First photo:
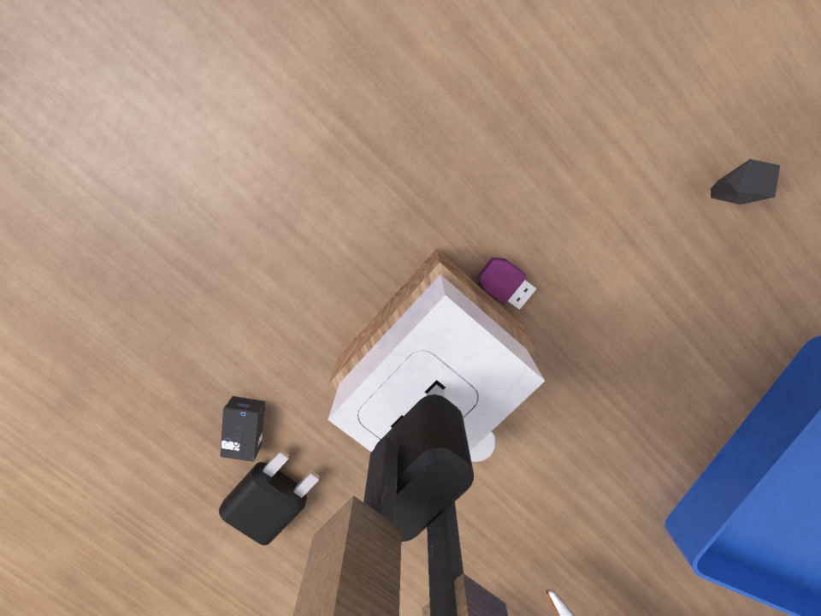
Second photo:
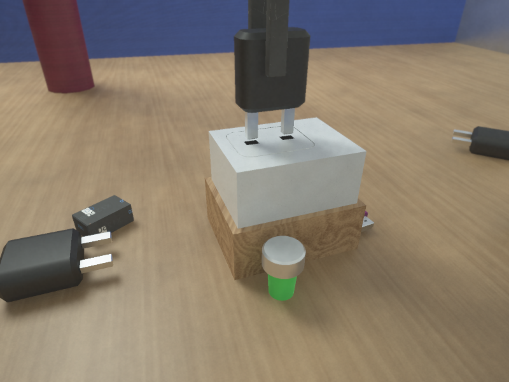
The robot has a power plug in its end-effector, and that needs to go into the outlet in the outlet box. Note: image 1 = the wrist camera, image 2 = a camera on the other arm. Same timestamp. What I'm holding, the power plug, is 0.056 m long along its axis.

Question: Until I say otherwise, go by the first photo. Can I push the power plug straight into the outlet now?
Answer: Yes. It's lined up and straight, so push it straight in.
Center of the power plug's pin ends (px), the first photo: (417, 409)
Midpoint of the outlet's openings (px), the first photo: (417, 407)
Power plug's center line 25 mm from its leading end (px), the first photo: (417, 444)
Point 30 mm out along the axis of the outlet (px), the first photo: (418, 448)
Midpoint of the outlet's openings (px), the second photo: (269, 140)
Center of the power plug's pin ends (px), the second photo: (269, 135)
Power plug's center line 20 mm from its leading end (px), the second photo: (270, 101)
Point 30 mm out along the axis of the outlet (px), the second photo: (271, 88)
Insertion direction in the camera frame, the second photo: [-0.01, 0.85, 0.52]
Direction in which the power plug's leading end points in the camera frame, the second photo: [-0.01, 0.85, 0.52]
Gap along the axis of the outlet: 3 mm
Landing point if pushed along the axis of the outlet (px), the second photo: (269, 139)
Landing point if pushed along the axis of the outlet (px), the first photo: (417, 406)
